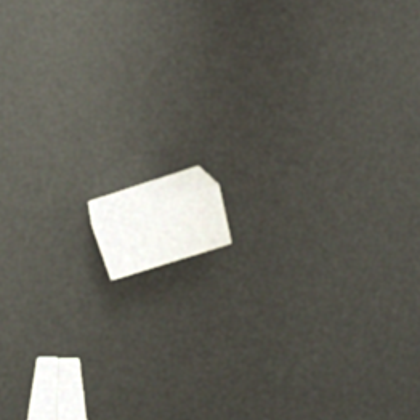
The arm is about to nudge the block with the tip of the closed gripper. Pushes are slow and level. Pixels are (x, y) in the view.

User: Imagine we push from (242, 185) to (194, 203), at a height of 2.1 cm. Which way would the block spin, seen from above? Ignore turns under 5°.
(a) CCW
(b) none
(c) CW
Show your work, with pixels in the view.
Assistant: In the view, it goes mostly left.
The center of mass is at (156, 221).
The push's line passes through the center of mass.
Pushing left, through the center of mass, slides it with almost no turn.
Answer: b
